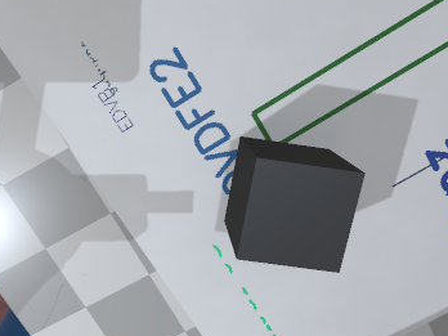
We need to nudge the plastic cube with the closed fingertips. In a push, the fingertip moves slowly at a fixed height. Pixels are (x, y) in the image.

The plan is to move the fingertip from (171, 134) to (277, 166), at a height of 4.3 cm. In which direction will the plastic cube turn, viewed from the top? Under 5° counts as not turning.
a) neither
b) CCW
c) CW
c
